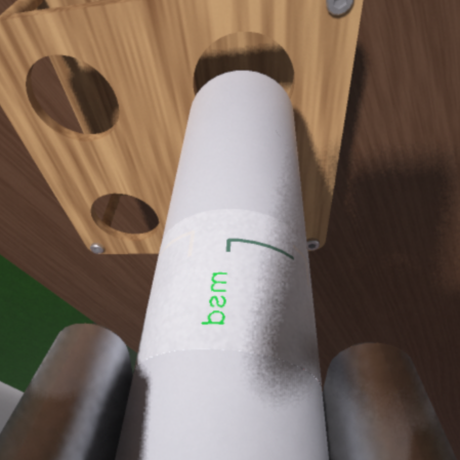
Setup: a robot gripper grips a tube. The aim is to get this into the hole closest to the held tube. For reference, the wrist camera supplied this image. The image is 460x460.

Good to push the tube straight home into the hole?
Yes. It's lined up and straight, so guide it straight in.
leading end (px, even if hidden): [240, 119]
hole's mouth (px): [242, 85]
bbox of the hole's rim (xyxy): [193, 31, 294, 129]
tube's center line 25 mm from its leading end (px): [237, 185]
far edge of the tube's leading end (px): [238, 157]
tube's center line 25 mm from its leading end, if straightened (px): [236, 185]
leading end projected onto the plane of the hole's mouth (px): [242, 83]
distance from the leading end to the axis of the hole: 0.7 mm
